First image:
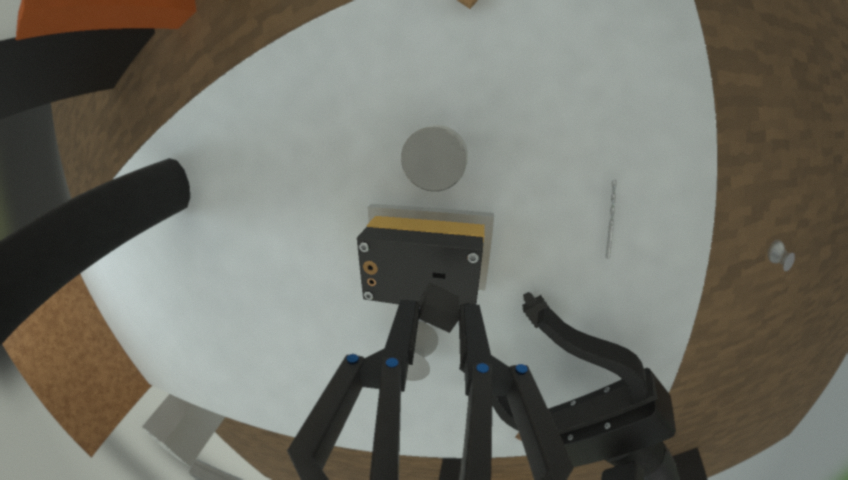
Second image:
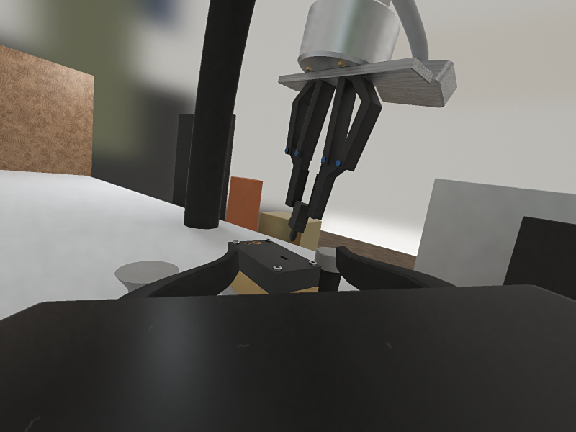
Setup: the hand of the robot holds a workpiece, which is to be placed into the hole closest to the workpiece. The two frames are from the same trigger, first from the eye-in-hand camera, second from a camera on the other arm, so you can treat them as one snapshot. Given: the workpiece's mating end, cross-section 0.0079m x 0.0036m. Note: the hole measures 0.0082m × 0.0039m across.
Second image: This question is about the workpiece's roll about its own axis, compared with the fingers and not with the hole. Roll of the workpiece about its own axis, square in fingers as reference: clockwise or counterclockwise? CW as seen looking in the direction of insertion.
clockwise
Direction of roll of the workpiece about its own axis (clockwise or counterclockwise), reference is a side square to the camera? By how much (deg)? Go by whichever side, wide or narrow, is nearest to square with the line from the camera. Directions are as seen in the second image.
Hard to tell from this view: somewhere between 24° clockwise and 28° counterclockwise. I'd look again from closer, or from another side.
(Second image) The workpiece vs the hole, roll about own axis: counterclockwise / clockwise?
clockwise
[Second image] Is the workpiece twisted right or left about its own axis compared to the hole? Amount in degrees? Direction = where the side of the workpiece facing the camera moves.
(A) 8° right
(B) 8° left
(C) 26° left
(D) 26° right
C
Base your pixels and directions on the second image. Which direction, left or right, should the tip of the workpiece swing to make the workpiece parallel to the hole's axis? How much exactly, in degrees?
right, 10°
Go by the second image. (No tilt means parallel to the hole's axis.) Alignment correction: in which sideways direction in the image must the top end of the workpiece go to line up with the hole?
Left
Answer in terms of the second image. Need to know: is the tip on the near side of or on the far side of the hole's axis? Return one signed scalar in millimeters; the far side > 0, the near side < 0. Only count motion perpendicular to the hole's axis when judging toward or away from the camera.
-1
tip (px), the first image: (440, 287)
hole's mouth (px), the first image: (438, 275)
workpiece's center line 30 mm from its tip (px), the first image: (439, 315)
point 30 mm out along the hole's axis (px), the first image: (430, 303)
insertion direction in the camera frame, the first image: [0.20, -0.43, 0.88]
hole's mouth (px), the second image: (284, 258)
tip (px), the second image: (291, 240)
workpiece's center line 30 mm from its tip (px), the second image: (302, 208)
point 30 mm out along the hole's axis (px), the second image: (289, 225)
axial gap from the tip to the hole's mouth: 17 mm
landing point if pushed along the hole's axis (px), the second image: (288, 259)
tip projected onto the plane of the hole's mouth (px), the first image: (444, 272)
